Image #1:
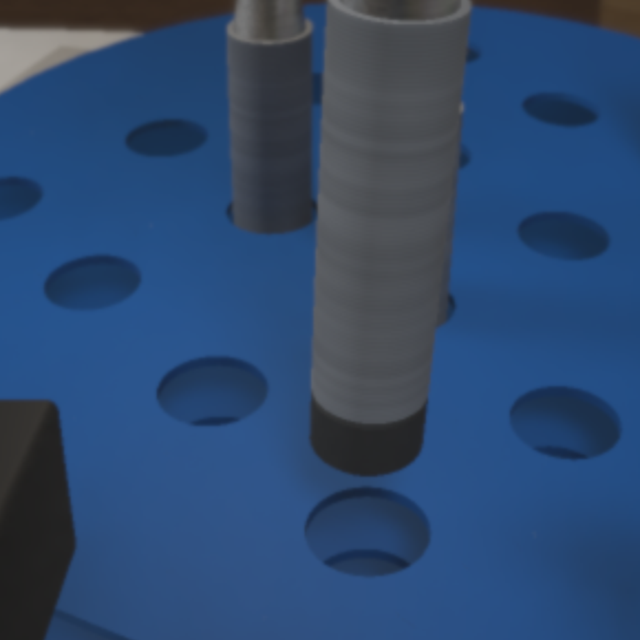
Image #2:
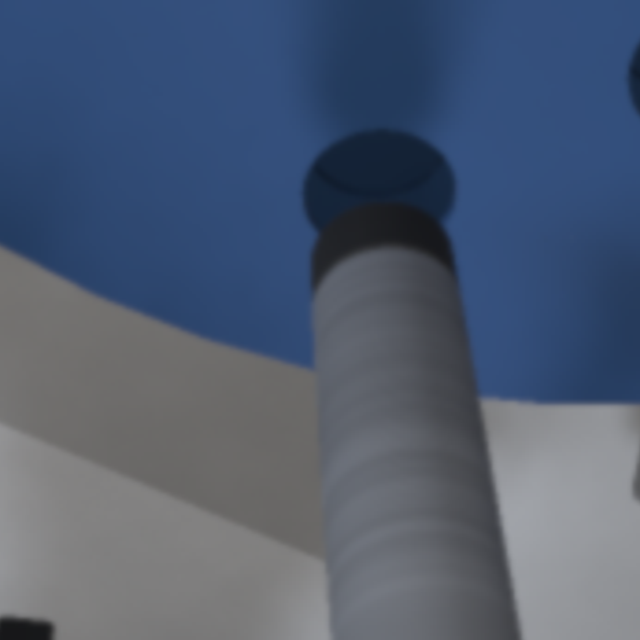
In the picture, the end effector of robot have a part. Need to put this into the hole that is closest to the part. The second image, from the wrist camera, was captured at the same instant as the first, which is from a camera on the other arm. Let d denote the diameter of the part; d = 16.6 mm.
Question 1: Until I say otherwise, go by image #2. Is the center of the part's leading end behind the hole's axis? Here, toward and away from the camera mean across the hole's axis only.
no
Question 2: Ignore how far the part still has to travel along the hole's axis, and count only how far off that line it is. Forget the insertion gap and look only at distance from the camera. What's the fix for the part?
Move it away from the camera.
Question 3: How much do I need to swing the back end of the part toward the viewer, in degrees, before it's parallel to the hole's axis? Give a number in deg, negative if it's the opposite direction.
0
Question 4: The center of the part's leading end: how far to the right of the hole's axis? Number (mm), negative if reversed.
-0.1
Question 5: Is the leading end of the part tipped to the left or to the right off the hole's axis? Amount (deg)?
left, 2°
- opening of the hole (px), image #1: (367, 530)
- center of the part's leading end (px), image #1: (366, 443)
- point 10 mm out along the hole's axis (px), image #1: (369, 482)
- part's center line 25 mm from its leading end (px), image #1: (376, 301)
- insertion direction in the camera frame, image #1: [-0.05, 0.68, 0.73]
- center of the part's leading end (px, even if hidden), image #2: (381, 255)
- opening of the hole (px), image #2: (379, 194)
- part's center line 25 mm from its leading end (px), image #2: (396, 391)
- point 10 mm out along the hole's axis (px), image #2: (381, 238)
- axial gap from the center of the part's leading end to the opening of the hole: 16.3 mm
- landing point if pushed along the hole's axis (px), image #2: (378, 182)
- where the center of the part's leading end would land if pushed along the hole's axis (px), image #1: (363, 522)
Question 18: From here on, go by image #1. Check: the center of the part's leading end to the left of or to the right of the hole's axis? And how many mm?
left, 0.7 mm
